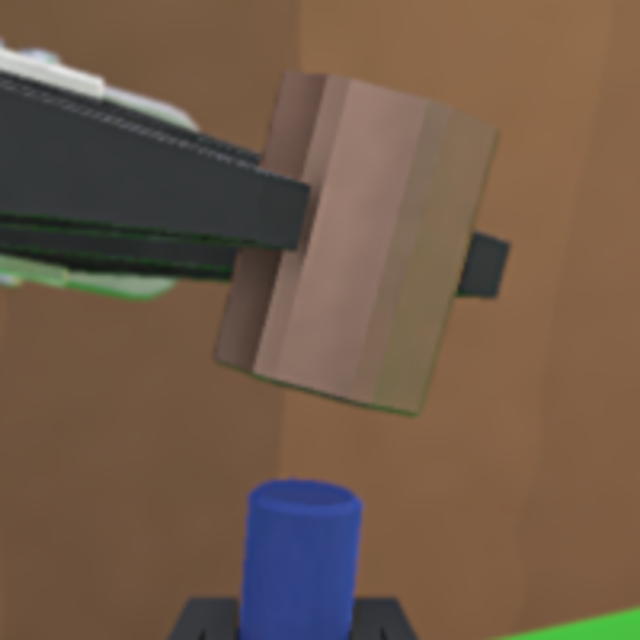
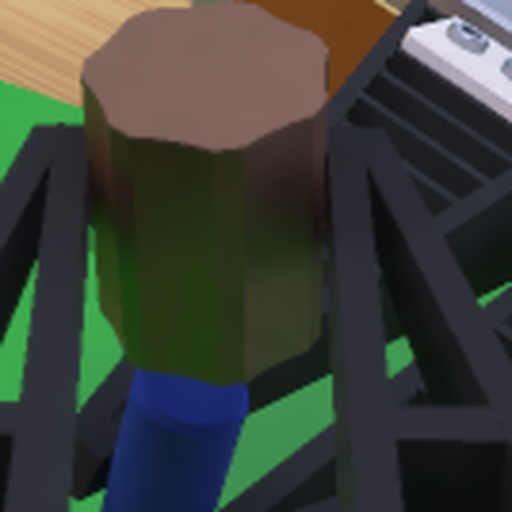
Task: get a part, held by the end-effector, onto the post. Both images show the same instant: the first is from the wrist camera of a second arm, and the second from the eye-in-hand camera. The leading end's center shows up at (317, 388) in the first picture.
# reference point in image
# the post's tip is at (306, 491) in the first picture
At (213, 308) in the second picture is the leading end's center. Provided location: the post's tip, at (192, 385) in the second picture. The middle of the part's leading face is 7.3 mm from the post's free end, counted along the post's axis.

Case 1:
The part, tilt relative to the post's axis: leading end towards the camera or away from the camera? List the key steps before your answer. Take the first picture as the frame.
If it were straight, the part would be seen about 79° from end-on
It's seen about 87° from end-on
Its tail end leans 87 - 79 = 8° away from the camera, so its leading end points towards the camera
So: Towards

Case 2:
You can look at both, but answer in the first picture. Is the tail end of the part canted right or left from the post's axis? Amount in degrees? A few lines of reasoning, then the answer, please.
Leading end at (317, 388)
10 mm back along its center line: (355, 241)
If it were straight, that would be at (329, 238)
The difference has a component of 26.1 px right
At about 15.07 px/mm, that's 26.1 / 15.07 = 1.7 mm
Its tail end leans asin(1.7 / 10) = 10° that way, so its leading end points left
So: Right, 10°
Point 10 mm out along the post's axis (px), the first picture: (318, 348)
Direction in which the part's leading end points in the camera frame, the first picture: [-0.25, 0.94, 0.24]
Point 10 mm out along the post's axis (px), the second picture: (222, 279)
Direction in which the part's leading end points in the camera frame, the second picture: [0.02, 0.76, 0.65]
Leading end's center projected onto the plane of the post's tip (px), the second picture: (192, 384)
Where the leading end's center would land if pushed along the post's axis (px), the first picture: (308, 492)
